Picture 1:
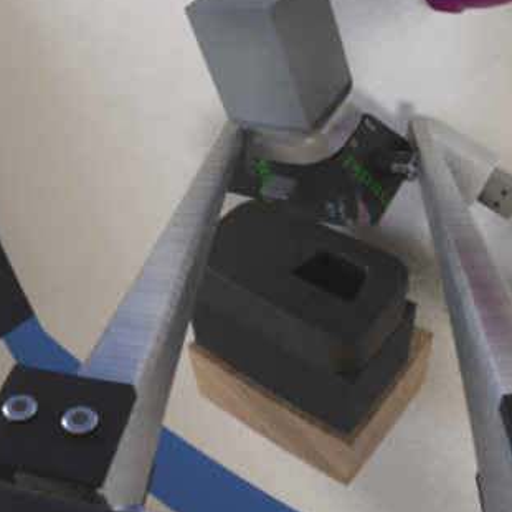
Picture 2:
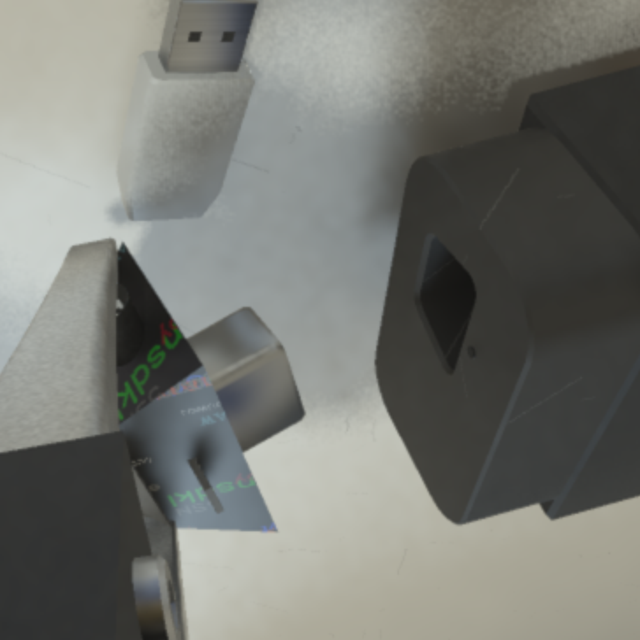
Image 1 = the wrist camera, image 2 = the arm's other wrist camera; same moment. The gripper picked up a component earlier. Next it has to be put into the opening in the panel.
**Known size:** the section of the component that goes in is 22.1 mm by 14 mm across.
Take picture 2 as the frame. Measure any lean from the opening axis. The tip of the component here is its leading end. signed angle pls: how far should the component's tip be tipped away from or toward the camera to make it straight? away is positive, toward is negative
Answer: +3°
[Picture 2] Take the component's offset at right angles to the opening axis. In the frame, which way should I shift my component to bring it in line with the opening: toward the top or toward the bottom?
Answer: top
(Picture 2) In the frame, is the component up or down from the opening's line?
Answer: It's down from the line in the frame.
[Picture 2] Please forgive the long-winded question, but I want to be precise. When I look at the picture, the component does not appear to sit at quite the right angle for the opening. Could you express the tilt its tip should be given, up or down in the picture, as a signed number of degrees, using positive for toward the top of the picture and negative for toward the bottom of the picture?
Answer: -14°
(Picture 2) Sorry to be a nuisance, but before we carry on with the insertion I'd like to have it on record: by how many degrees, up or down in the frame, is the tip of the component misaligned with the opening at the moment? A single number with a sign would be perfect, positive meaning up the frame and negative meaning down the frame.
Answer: +14°
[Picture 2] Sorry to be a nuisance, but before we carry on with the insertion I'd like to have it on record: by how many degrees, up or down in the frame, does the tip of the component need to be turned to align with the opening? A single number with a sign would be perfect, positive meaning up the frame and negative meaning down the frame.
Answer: -14°
